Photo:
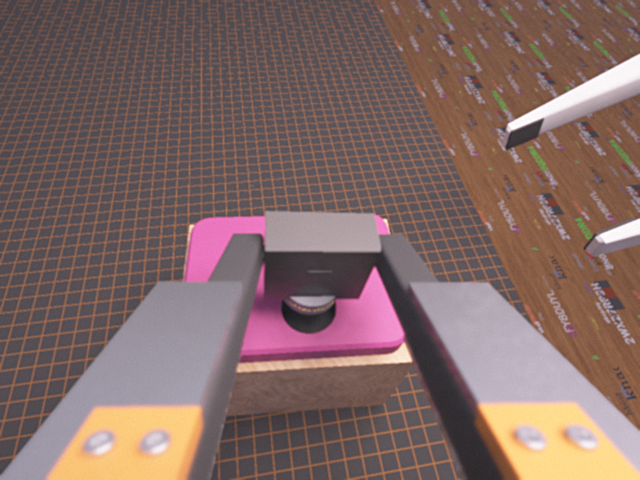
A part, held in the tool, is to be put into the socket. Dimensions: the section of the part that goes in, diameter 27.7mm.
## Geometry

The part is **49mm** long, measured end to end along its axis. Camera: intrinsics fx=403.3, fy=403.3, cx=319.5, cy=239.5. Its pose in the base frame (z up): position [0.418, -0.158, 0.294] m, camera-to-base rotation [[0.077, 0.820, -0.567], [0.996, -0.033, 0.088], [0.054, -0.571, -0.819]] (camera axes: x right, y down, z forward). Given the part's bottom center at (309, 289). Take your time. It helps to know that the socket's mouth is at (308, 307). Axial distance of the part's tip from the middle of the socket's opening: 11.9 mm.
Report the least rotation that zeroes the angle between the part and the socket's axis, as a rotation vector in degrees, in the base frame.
[5, -1, 0]
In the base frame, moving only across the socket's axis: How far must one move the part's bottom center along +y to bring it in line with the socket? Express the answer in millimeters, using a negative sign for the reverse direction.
0.0
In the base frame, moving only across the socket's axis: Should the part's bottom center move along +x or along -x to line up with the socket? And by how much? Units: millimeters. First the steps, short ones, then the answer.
Move right ≈ 0.5 mm, along [0.12, 0.99, 0.00]
Move to the far side ≈ -3.9 mm, along [-0.99, 0.12, 0.00]
x: 0.5 × 0.12 + -3.9 × -0.99 = 3.9 mm
=> +x, 3.9 mm
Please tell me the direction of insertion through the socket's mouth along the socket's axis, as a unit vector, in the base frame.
[0.00, 0.00, -1.00]
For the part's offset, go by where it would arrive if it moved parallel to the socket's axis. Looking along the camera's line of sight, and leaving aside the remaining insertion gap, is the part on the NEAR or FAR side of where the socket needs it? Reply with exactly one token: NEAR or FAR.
FAR
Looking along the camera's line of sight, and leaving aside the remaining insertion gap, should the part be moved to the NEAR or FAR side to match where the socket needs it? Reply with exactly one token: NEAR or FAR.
NEAR
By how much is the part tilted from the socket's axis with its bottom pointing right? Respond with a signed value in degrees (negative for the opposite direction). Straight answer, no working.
-5
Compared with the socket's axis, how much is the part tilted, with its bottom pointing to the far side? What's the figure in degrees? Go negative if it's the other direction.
0
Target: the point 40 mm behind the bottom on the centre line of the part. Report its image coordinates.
(320, 243)
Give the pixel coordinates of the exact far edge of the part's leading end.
(310, 266)
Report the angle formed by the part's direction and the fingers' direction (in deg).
54 degrees
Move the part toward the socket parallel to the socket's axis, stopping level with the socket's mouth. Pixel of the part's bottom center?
(308, 300)
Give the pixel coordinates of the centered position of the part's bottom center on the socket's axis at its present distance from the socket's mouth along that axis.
(309, 296)
